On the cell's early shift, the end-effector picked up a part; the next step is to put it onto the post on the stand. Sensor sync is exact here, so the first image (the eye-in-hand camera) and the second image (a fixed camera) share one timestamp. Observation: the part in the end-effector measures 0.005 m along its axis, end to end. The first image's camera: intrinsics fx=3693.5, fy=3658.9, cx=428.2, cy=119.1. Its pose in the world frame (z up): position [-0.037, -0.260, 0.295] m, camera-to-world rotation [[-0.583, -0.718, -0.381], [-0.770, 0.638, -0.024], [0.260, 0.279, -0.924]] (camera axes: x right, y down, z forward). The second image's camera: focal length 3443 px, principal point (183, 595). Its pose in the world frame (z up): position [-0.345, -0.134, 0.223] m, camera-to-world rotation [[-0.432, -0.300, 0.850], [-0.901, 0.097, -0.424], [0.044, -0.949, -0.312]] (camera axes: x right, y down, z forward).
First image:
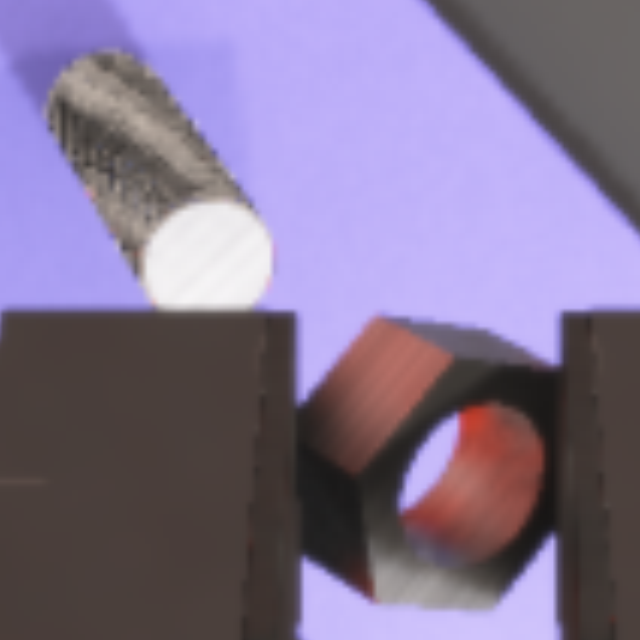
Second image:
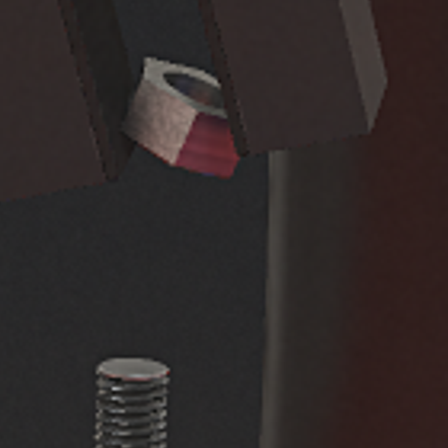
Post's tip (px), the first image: (209, 263)
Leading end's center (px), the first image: (390, 438)
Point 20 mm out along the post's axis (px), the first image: (320, 434)
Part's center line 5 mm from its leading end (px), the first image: (471, 486)
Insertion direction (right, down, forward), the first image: [-0.26, -0.28, 0.92]
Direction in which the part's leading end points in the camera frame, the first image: [-0.60, -0.28, 0.75]
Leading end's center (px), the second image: (175, 146)
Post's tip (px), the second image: (132, 366)
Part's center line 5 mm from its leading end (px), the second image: (199, 91)
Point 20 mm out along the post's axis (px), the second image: (142, 126)
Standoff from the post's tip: 18.8 mm
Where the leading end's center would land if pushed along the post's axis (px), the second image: (165, 372)
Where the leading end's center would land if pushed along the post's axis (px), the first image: (278, 279)

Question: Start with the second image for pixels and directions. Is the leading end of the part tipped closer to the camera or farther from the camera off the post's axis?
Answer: Farther

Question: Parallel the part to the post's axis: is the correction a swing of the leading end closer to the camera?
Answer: Yes

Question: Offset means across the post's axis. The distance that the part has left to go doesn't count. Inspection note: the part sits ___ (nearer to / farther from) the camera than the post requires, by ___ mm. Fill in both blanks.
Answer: Nearer to, 1.5 mm

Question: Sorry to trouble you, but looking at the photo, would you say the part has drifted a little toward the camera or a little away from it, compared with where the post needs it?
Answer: toward

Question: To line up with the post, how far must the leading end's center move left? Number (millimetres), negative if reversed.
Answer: 2.7

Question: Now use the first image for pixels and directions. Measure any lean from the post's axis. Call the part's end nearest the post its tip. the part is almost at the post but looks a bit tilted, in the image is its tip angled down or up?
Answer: its tip is angled up.

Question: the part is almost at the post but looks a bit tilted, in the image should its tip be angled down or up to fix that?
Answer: its tip should be angled down.
